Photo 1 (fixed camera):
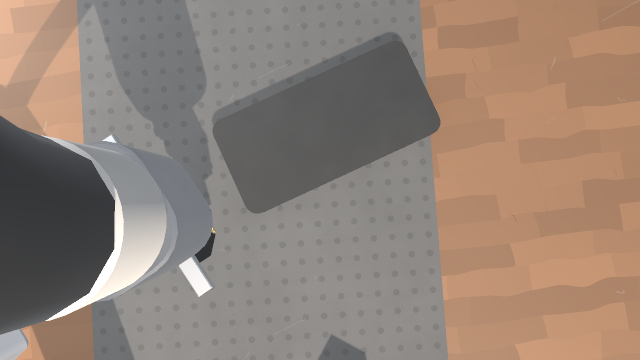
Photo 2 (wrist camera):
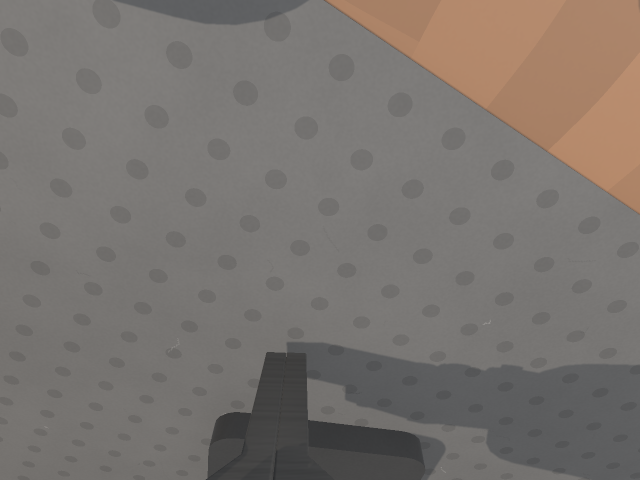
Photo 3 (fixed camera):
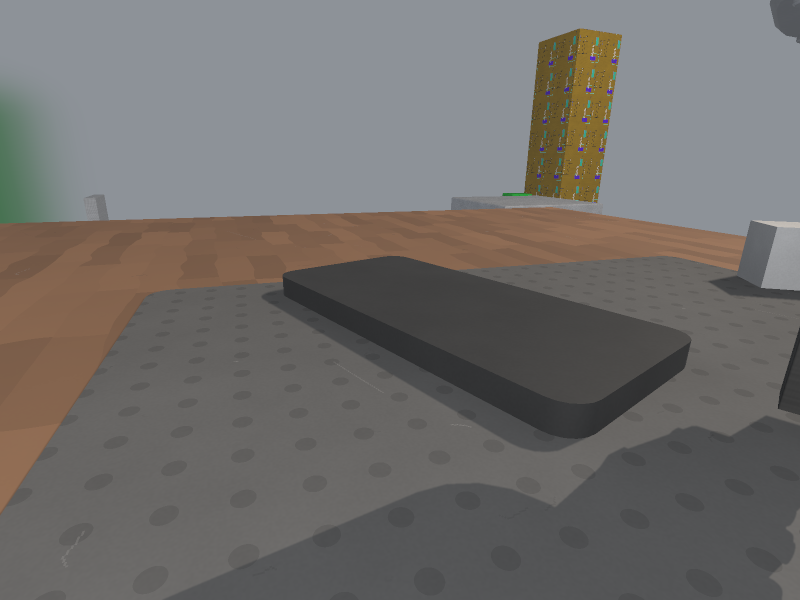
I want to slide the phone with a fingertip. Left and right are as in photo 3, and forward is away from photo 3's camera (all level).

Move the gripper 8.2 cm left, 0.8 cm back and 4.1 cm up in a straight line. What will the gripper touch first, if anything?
Nothing
